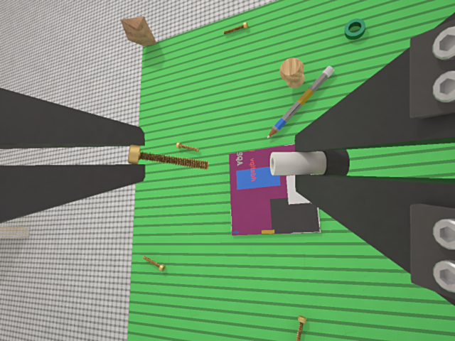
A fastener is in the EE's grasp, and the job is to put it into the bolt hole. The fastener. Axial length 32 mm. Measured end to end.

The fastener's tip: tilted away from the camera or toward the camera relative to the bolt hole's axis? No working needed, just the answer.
Away
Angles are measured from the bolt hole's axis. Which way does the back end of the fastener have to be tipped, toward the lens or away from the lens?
Away from the lens
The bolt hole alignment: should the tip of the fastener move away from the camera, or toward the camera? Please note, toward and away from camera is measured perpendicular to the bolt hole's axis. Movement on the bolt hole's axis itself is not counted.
Toward
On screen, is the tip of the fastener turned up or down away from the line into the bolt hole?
down
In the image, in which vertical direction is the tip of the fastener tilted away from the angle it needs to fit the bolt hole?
Down
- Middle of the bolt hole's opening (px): (272, 163)
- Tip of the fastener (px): (207, 165)
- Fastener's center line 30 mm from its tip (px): (133, 154)
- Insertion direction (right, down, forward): [1.00, -0.02, 0.06]
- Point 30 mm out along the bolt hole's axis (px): (198, 165)
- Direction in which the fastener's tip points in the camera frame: [0.96, 0.14, 0.25]
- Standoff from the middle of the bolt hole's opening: 26 mm
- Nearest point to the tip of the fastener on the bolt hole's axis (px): (207, 165)
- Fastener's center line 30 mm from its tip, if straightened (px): (135, 166)
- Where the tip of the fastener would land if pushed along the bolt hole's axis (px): (269, 164)
